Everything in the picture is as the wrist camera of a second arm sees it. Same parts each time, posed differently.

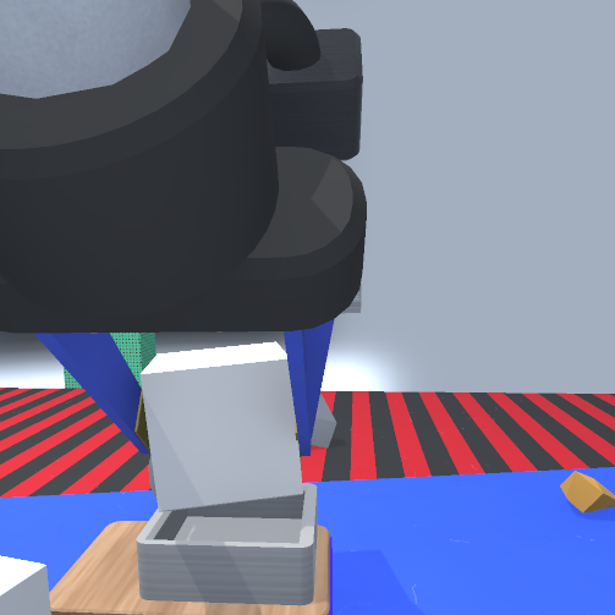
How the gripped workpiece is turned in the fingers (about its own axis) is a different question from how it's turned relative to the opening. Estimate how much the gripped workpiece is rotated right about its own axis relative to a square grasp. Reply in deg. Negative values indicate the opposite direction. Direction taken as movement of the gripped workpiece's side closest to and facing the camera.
10
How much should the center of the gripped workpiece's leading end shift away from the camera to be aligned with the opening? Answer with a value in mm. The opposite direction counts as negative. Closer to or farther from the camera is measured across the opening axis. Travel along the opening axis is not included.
-6.6
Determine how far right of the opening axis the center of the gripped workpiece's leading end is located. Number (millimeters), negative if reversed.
-1.9
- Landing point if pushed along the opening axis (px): [231, 504]
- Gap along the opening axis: 11.6 mm

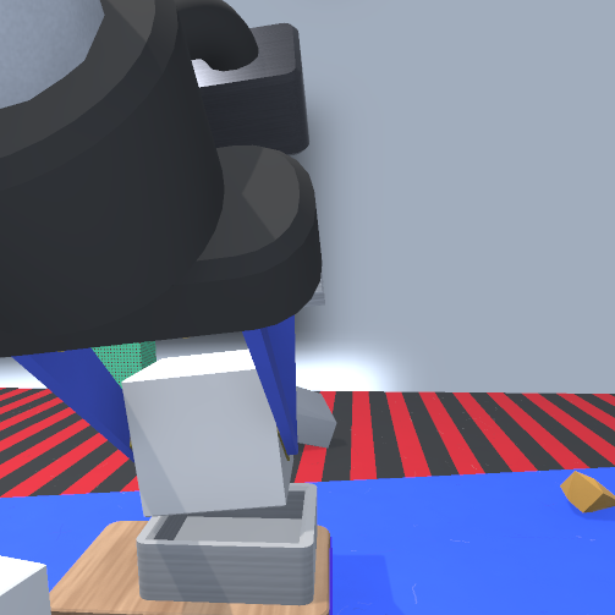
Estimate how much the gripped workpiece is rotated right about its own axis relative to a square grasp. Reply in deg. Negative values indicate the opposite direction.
0
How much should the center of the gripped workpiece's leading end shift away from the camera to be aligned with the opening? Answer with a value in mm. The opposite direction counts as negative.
-5.7
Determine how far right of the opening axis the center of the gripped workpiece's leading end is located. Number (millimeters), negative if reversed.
-4.0
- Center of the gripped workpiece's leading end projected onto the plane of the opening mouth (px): [226, 505]
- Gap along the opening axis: 9.1 mm

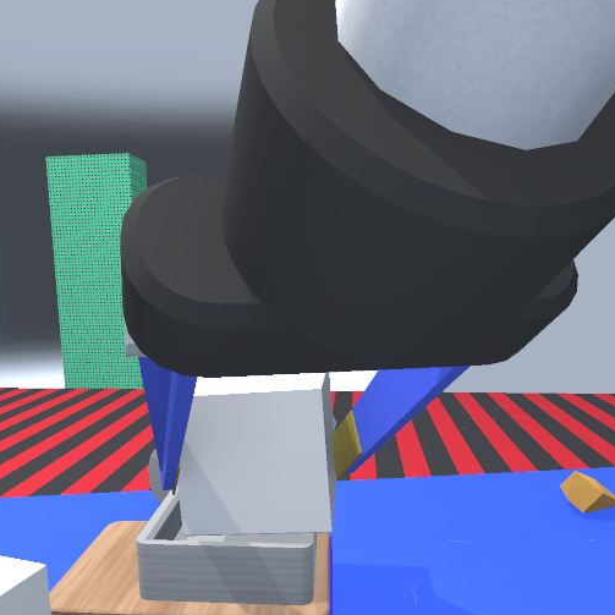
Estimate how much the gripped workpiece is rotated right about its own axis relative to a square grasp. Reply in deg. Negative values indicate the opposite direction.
-22
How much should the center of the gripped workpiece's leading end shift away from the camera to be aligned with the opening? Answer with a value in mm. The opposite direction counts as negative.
5.7
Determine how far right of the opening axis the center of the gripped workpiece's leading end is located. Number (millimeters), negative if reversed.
14.1
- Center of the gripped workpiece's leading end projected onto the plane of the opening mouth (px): [267, 513]
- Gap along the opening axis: 3.7 mm
